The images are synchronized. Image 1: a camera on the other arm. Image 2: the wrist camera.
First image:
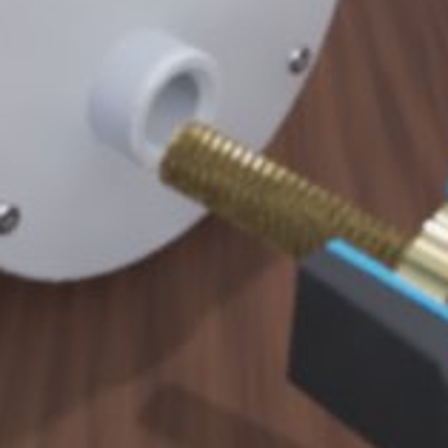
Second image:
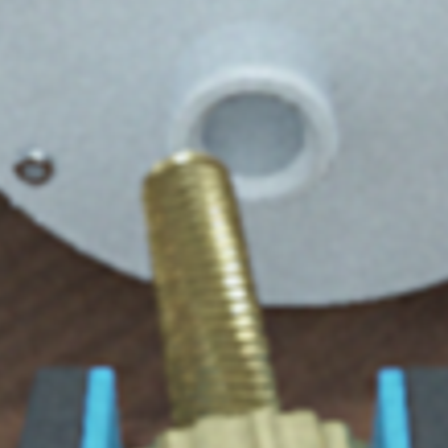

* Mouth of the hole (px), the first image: (179, 114)
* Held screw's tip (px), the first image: (178, 151)
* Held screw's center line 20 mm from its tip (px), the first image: (280, 208)
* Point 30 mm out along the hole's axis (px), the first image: (314, 191)
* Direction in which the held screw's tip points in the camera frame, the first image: [-0.79, -0.50, 0.36]
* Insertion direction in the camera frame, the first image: [-0.69, -0.49, 0.53]
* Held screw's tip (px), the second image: (186, 184)
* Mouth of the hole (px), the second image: (253, 146)
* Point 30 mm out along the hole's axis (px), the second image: (253, 312)
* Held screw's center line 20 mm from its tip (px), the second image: (208, 310)
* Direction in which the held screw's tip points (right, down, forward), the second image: [-0.15, -0.84, 0.53]
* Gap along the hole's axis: 8 mm
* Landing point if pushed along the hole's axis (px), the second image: (188, 143)
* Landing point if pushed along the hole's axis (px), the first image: (144, 131)
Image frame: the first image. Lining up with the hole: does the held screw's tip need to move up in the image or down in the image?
Up
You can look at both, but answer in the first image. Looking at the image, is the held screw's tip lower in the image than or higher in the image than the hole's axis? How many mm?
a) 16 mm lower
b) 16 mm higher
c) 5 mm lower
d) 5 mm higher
c
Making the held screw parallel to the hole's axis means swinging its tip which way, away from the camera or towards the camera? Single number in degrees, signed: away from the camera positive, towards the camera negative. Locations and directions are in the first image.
11
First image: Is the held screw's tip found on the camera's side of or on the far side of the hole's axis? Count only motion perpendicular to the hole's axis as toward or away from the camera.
Camera's side
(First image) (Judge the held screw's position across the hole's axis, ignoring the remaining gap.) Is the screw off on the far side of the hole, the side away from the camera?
No
